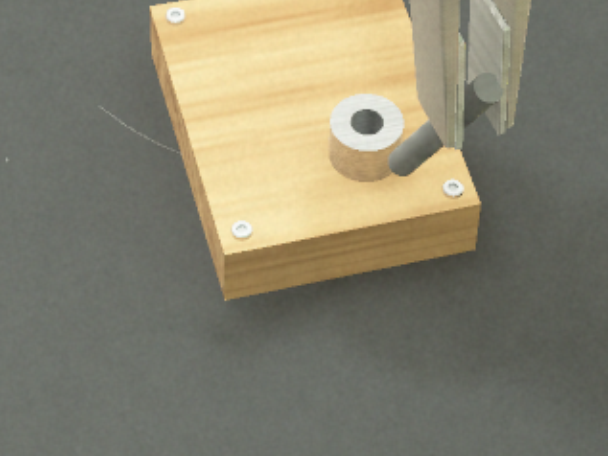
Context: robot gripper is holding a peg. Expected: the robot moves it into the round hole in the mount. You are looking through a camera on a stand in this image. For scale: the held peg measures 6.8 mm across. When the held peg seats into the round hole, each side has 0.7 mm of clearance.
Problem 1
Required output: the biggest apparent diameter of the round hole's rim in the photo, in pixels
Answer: 34 px
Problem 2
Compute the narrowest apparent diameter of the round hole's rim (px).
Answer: 26 px
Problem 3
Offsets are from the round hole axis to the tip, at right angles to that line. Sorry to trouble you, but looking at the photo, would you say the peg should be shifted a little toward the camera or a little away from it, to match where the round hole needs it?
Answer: away
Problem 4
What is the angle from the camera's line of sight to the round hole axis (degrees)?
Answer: 39.5°
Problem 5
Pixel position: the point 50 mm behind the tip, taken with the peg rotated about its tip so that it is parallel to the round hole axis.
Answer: (413, 21)
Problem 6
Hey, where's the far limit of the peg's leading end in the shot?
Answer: (404, 149)
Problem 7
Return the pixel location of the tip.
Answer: (401, 162)
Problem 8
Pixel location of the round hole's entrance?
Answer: (367, 122)
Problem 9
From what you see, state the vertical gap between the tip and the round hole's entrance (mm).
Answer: 5 mm
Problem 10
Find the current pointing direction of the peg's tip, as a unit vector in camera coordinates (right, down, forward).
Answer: [-0.32, 0.30, 0.90]
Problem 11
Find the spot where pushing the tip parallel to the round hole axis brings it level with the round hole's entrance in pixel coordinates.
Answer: (400, 176)
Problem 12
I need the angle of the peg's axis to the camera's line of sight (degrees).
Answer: 25.5°
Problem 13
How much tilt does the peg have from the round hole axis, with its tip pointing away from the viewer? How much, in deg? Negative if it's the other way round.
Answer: 20.0
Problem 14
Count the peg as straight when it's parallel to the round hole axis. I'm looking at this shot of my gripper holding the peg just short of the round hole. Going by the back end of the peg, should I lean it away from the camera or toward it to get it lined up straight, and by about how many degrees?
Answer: Away from the camera, 20.0°
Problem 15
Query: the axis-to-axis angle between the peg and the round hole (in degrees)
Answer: 26.2°
